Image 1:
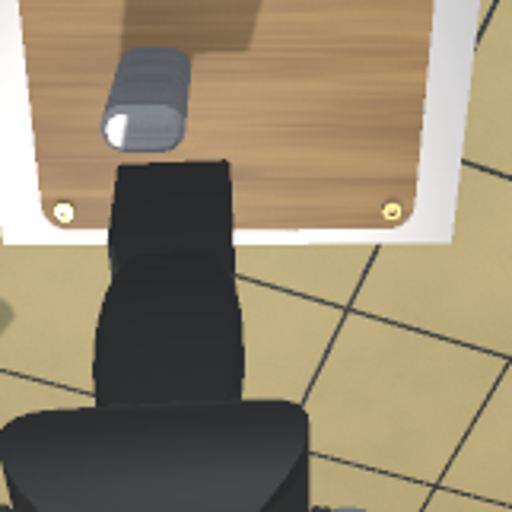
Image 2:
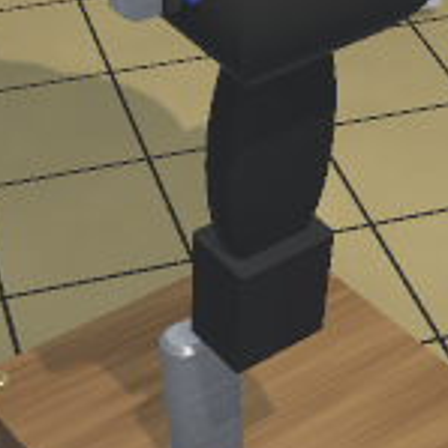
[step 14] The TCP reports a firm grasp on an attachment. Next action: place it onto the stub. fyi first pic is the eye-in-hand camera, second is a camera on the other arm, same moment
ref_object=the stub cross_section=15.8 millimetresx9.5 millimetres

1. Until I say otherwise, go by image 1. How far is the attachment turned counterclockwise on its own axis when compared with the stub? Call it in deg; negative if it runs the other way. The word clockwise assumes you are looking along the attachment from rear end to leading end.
2
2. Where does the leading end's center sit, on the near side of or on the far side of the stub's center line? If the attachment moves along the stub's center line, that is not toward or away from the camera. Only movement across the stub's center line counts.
far side
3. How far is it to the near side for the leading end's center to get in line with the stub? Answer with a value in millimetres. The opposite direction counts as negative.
9.8
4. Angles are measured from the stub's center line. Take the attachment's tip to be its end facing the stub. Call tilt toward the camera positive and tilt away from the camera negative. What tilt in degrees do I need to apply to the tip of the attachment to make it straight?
-6°
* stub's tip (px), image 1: (142,131)
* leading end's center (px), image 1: (176,194)
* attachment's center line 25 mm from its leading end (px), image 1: (173,275)
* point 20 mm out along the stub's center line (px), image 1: (133,177)
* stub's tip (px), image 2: (197,328)
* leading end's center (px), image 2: (257,329)
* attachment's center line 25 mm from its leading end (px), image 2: (264,227)
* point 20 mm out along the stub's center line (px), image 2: (190,243)
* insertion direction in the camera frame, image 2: [-0.01, 0.70, 0.71]
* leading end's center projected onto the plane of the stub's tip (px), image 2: (258,345)
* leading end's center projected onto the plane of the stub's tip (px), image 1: (177,185)
